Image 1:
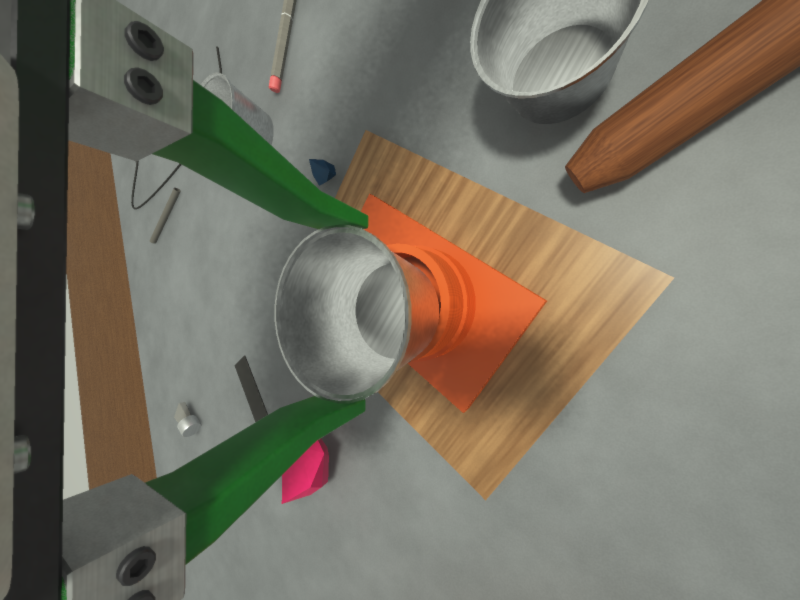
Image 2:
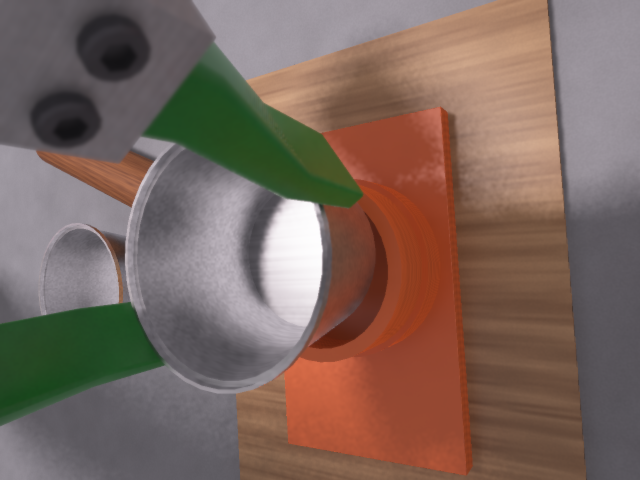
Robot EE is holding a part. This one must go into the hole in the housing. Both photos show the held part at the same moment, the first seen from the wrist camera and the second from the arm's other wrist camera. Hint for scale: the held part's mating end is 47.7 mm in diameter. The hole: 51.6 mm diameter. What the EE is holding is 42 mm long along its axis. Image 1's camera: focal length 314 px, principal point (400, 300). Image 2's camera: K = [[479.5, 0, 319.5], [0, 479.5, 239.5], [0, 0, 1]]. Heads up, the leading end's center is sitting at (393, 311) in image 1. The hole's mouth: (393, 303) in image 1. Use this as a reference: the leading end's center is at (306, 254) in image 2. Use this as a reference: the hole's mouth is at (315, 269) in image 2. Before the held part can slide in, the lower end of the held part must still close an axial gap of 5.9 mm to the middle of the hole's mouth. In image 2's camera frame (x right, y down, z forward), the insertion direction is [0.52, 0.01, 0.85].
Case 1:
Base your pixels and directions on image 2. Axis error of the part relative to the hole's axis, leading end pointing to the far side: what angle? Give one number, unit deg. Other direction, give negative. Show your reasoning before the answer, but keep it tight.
If it were straight, the part would be seen about 33° from end-on
It's seen about 33° from end-on
Its back end leans 33 - 33 = 0°
Answer: 0
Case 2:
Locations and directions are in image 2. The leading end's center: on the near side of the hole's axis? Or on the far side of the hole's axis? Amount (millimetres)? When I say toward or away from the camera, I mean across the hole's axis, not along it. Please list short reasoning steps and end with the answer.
Image 2: leading end at (306, 254), hole at (315, 269)
Image 1: leading end at (393, 311), hole at (393, 303)
Let g be the gap along the axis, d the offset away from image 2's camera, and s the offset downward in image 2
s ≈ -5.1 mm
In image 2 it looks 2.2 mm out along the axis: 0.53 g + 0.85 d + 0.03 s = 2.2
In image 1 it looks 0.0 mm out along the axis: 0.54 g - 0.47 d + 0.7 s = 0.0
Solving: g = 5.8 mm, d = -0.9 mm
Answer: near side, 0.9 mm
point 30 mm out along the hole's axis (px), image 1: (355, 303)
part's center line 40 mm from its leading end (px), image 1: (336, 313)
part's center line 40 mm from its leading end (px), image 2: (218, 257)
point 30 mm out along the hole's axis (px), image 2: (257, 274)
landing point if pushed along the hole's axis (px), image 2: (316, 253)
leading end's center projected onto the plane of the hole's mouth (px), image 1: (400, 310)
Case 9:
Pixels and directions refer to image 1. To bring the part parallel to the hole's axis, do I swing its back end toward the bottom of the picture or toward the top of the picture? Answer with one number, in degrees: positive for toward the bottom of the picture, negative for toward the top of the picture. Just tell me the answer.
0
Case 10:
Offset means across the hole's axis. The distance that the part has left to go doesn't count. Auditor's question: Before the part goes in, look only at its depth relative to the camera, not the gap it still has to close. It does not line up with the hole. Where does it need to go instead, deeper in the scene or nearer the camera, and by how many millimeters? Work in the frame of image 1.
Deeper in the scene, 3.7 mm
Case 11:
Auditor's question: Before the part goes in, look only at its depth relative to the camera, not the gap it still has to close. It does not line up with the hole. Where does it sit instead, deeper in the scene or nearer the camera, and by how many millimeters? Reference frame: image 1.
Nearer the camera, 3.7 mm
